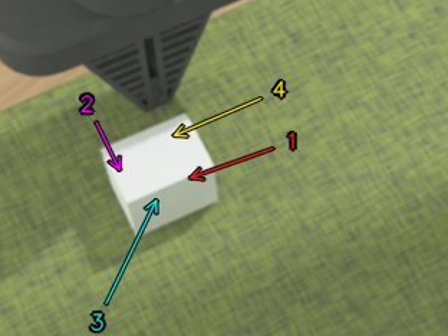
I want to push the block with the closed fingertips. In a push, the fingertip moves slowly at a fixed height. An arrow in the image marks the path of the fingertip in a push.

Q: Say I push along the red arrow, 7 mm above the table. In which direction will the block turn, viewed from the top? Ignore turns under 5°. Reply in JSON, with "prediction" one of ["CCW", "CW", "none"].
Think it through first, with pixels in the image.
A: The push goes from (273, 148) to (190, 177).
In the image, it goes mostly left.
The center of mass is at (161, 175). Projected to the push's height, it's at (163, 186).
The push's line passes through the center of mass.
Pushing left, through the center of mass, slides it with almost no turn.
Answer: {"prediction": "none"}
